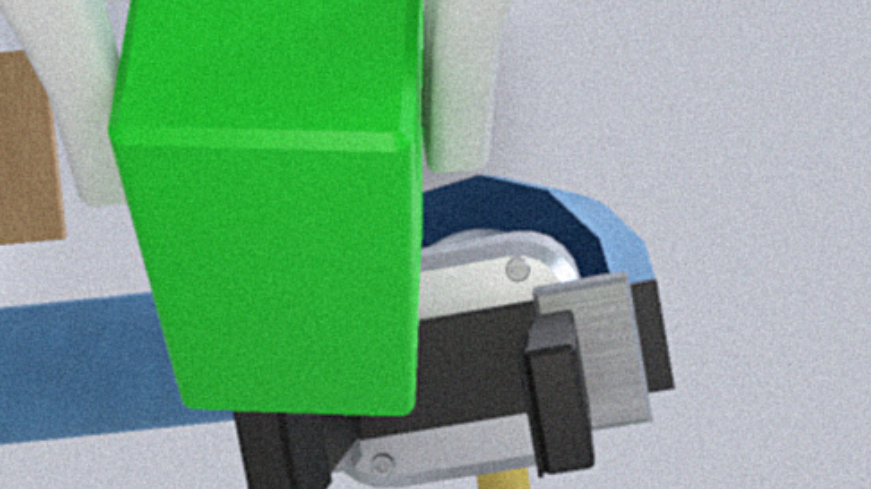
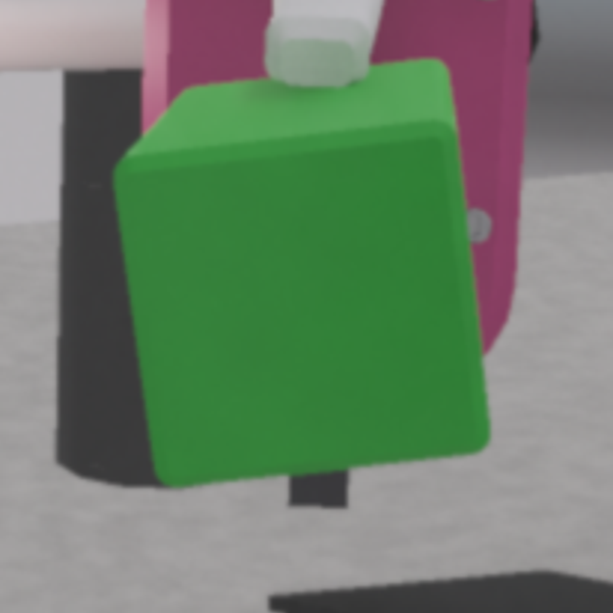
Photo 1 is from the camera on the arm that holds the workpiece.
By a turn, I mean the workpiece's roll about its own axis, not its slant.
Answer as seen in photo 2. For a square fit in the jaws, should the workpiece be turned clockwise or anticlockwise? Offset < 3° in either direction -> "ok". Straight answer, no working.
Clockwise
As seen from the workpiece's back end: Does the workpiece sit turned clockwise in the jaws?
Yes
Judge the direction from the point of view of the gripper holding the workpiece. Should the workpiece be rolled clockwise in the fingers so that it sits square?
No
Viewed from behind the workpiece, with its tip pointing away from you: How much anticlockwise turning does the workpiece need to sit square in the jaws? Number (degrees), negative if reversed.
9
